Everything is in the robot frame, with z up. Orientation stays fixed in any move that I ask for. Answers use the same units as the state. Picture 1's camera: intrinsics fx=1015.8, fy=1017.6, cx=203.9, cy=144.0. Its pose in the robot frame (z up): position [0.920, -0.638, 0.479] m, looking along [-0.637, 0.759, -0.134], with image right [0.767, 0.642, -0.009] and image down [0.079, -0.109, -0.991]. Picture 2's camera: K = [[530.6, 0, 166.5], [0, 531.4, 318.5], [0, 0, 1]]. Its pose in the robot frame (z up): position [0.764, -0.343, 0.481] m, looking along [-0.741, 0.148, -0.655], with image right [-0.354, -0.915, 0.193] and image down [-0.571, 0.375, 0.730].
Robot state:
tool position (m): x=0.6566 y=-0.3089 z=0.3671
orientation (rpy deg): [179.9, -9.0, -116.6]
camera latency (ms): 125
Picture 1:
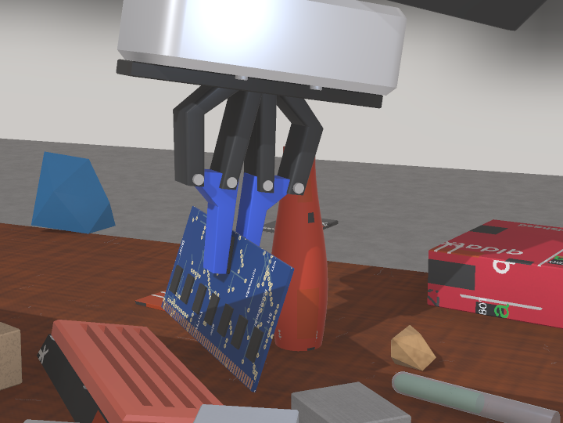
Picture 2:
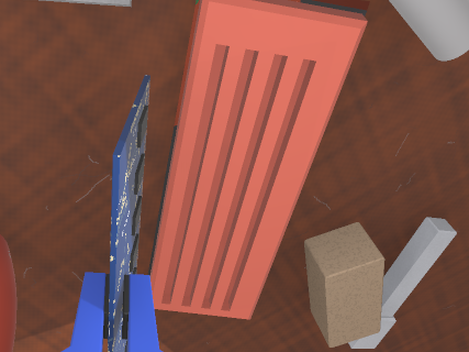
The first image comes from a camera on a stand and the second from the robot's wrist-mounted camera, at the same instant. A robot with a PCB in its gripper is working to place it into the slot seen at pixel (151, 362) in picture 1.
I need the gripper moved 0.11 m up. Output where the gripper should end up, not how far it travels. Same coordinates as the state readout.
x=0.6566 y=-0.3089 z=0.4771
